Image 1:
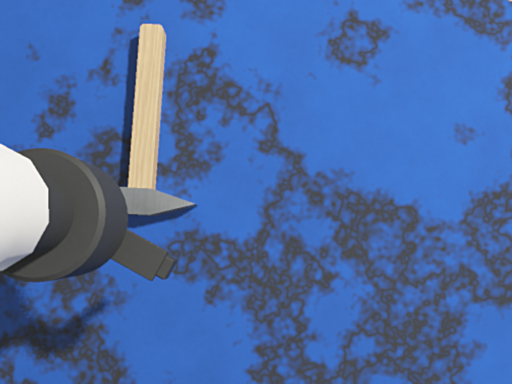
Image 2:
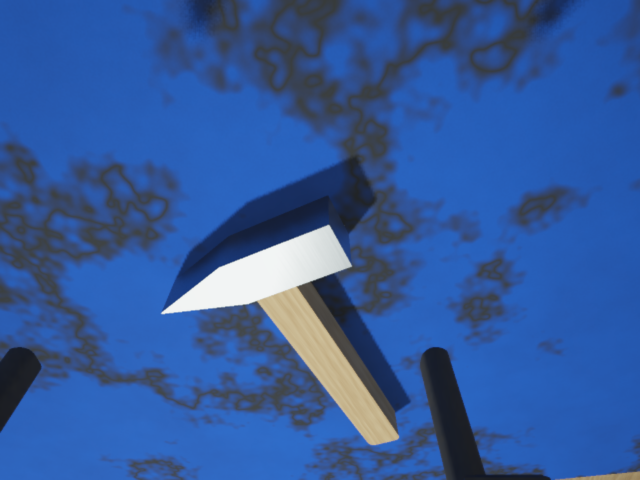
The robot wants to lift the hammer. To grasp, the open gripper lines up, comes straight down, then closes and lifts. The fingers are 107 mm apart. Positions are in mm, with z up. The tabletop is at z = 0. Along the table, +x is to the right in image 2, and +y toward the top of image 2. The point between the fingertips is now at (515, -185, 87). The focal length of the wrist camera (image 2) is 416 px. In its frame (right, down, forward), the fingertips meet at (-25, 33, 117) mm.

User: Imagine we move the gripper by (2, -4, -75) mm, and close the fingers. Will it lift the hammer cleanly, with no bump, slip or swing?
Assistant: No.

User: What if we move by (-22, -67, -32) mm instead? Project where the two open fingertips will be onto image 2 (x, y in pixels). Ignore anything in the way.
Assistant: (89, 396) and (333, 395)

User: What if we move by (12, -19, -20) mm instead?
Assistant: (127, 346) and (435, 346)
